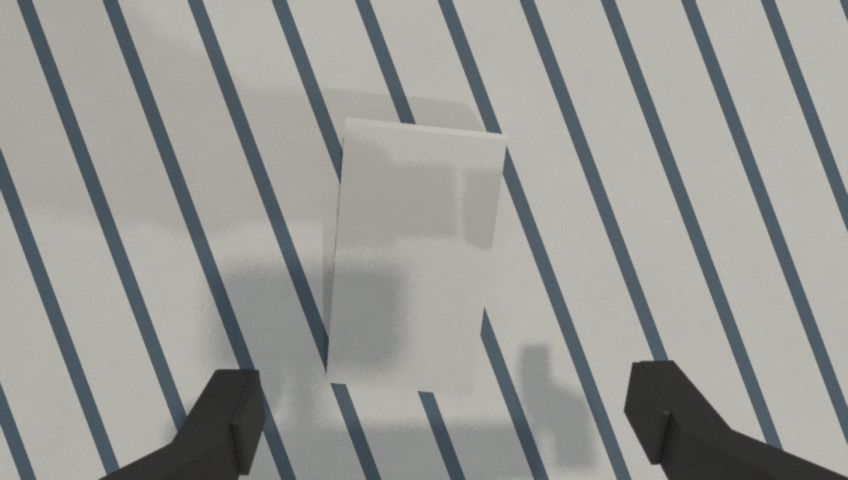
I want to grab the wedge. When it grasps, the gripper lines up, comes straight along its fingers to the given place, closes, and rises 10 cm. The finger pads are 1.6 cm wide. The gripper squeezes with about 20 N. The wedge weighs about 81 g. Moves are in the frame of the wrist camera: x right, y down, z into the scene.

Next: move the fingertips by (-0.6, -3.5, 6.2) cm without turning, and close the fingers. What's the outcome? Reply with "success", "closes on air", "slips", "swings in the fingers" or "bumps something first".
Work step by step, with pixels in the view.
Open fingertips: (295, 249) and (551, 246)
Their height above the table: 2.6 cm
Way in: clear.
Between the pads: nothing. They close 0.6 cm short of it.
Answer: closes on air

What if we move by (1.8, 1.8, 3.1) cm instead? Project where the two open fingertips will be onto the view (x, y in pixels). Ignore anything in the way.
(349, 427) and (648, 420)
